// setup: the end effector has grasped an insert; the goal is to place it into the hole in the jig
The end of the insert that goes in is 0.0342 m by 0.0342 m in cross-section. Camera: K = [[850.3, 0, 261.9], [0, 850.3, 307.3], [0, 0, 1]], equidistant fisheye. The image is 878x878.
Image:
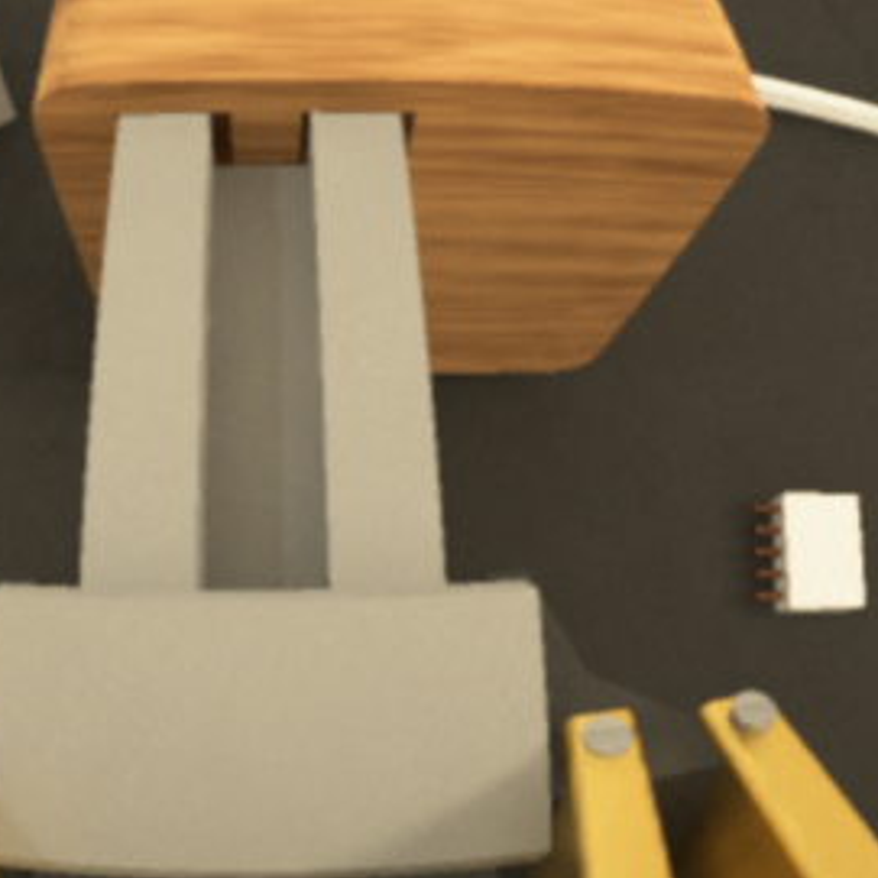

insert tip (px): [260, 192]
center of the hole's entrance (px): [265, 196]
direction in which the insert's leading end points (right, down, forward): [-0.01, -0.89, 0.45]
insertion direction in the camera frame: [-0.01, -0.89, 0.45]
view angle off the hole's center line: 56 deg
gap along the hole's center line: 2.3 mm
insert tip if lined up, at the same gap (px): [266, 209]
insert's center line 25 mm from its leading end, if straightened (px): [261, 360]

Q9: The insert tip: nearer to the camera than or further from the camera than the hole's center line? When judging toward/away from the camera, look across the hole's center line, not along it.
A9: nearer

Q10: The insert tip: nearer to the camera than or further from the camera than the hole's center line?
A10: nearer

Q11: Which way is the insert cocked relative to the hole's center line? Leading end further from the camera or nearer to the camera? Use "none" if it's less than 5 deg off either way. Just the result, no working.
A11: none

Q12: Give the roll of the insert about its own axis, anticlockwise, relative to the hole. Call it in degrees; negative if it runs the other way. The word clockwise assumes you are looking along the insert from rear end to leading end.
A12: 0
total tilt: 0 deg
